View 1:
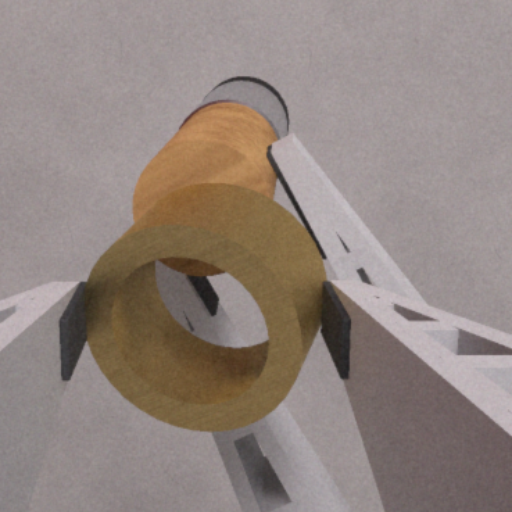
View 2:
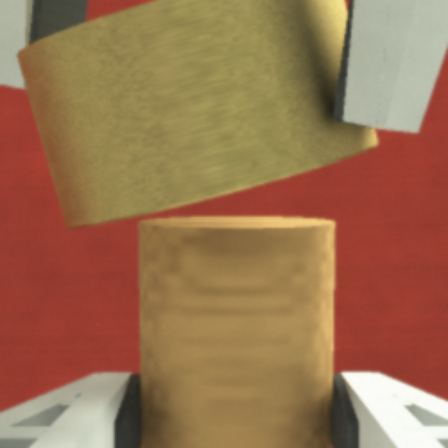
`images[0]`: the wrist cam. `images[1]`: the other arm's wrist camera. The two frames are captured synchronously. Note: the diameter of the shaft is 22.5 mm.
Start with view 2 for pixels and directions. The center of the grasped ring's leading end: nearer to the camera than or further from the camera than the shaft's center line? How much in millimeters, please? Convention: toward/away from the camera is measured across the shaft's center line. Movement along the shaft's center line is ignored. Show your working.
View 2: leading end at (222, 186), shaft at (236, 221)
View 1: leading end at (225, 281), shaft at (201, 209)
Let g be the gap along the axis, d the offset away from view 2's camera, and s the offset to the right in view 2
s ≈ -1.6 mm
In view 2 it looks 3.7 mm out along the axis: 1.0 g + 0.06 d = 3.7
In view 1 it looks 8.5 mm across the axis (right is positive): -0.82 d + 0.57 s = 8.5
Solving: g = 4.4 mm, d = -11.5 mm
Final answer: 11.5 mm nearer

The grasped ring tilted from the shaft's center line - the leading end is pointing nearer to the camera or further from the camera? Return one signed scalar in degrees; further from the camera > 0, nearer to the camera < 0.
+1

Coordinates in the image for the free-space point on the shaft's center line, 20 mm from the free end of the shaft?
(236, 41)

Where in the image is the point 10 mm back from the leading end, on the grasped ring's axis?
(197, 91)

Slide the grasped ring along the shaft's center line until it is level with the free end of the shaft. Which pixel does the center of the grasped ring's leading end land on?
(222, 228)

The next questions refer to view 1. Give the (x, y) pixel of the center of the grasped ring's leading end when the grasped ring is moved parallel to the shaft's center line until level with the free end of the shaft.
(227, 273)
